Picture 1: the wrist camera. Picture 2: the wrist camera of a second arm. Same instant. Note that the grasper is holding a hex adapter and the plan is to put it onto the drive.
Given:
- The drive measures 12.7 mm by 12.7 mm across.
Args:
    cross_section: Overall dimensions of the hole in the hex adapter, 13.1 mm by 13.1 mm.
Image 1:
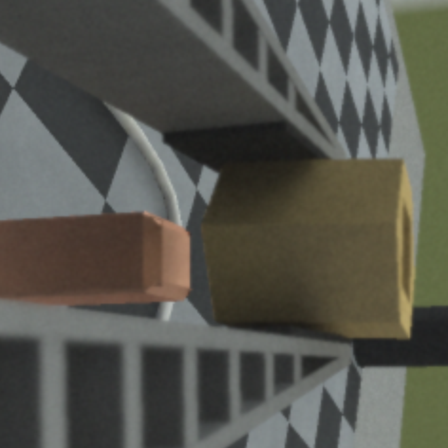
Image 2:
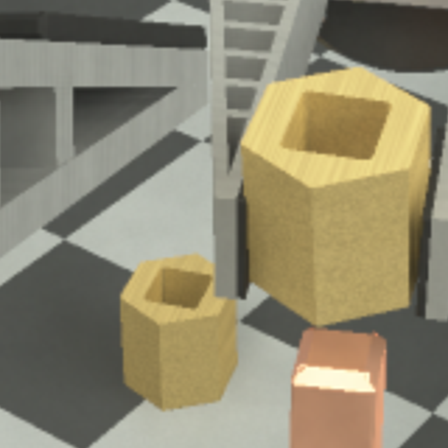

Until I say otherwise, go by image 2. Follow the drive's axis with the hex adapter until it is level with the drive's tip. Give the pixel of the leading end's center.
x=339, y=328

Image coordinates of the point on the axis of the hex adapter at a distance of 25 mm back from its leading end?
x=336, y=132

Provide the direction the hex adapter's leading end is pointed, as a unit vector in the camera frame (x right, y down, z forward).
[0.00, 0.80, 0.60]

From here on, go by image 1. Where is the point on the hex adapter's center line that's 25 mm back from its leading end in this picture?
x=398, y=252

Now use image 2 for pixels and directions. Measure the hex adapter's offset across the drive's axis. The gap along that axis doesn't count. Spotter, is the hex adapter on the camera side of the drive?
No

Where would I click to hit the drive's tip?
x=339, y=350

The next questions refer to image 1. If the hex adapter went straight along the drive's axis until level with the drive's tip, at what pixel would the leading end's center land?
x=159, y=257

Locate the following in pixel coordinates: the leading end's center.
x=234, y=253

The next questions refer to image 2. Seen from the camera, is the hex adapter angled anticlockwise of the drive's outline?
No

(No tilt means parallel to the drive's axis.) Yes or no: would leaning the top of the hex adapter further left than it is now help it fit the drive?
no

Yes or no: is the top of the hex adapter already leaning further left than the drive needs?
yes

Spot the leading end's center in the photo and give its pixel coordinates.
x=340, y=263

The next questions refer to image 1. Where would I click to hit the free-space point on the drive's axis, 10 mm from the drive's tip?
x=234, y=254

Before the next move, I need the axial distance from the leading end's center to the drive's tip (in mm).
12.3 mm

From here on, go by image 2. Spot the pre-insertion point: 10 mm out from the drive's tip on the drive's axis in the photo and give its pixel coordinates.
x=340, y=296

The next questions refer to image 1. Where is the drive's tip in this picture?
x=176, y=257

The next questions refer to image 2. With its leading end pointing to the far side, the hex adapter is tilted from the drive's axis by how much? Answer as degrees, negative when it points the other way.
6

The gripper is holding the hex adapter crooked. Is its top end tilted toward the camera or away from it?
toward
